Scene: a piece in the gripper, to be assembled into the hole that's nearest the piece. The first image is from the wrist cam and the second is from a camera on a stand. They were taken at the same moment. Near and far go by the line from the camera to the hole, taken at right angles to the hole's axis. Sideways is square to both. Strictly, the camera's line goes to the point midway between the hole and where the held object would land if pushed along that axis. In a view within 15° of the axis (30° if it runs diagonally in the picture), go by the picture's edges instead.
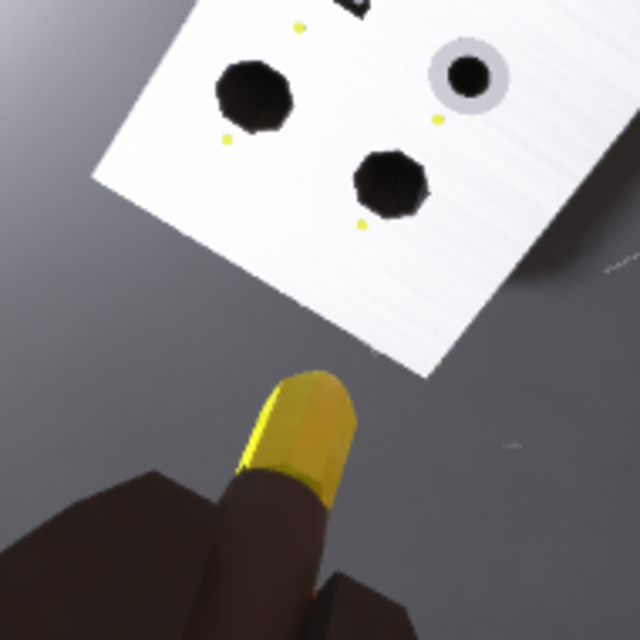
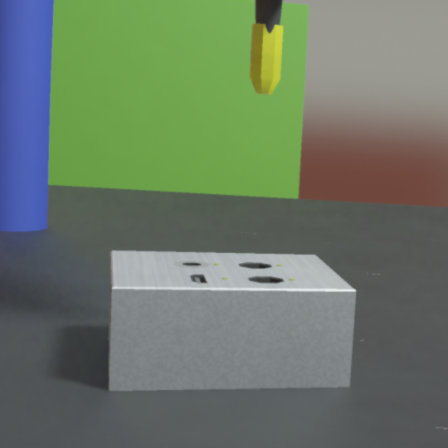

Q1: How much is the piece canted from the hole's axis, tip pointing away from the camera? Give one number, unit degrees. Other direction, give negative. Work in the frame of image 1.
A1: 0
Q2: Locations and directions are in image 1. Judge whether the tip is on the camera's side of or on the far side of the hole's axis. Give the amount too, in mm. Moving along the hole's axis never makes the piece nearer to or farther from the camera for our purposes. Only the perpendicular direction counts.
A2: 0 mm
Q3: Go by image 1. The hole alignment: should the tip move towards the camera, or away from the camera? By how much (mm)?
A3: 0 mm
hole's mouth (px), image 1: [391, 185]
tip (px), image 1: [320, 388]
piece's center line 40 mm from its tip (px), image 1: [243, 603]
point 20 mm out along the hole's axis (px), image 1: [371, 239]
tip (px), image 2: [263, 93]
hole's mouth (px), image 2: [255, 265]
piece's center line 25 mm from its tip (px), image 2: [267, 21]
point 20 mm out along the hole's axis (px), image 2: [258, 210]
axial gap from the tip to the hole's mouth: 61 mm
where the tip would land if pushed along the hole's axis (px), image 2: [255, 265]
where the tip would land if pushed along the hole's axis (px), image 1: [392, 186]
